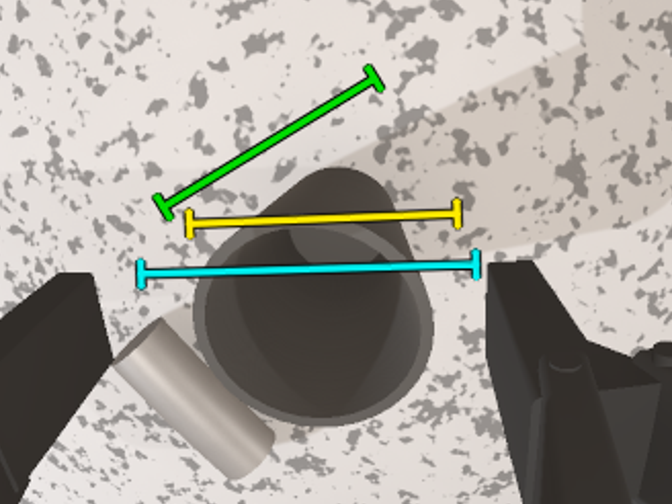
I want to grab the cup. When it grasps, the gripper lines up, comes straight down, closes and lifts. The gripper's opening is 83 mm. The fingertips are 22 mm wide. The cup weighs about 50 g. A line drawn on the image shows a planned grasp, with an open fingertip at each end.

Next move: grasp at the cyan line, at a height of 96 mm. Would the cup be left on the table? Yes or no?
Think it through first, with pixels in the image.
Open fingertips: (141, 274) and (475, 264)
Way in: clear.
Between the pads: nothing. They close 9 mm short of it.
Answer: Yes
